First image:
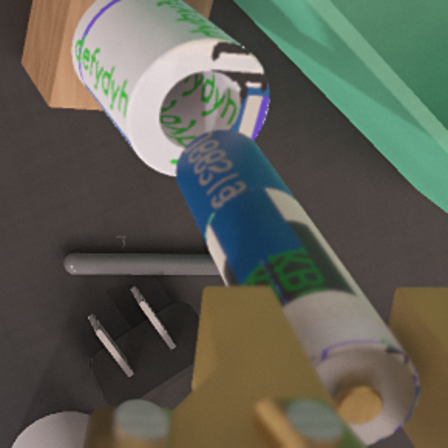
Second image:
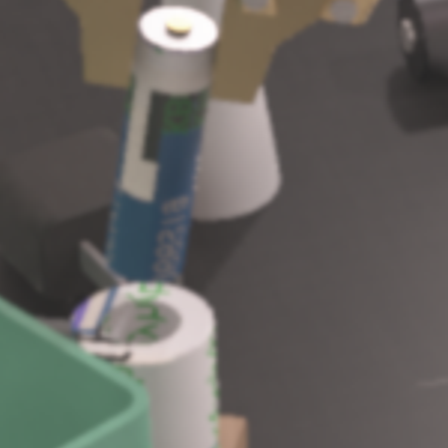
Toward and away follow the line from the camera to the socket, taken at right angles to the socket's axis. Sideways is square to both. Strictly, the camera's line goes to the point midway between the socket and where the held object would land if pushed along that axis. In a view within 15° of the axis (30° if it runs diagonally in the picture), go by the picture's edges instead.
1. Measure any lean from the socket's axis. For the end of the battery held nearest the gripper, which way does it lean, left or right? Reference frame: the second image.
right

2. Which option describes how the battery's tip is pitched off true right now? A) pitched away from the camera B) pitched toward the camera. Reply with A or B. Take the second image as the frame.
A

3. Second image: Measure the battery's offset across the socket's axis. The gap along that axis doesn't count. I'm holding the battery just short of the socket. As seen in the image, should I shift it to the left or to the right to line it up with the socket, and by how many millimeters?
To the left, 1.0 mm

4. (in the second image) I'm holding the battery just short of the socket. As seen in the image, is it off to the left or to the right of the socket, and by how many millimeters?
To the right, 1.0 mm

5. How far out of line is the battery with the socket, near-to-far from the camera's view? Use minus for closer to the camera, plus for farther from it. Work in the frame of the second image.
+5.9 mm
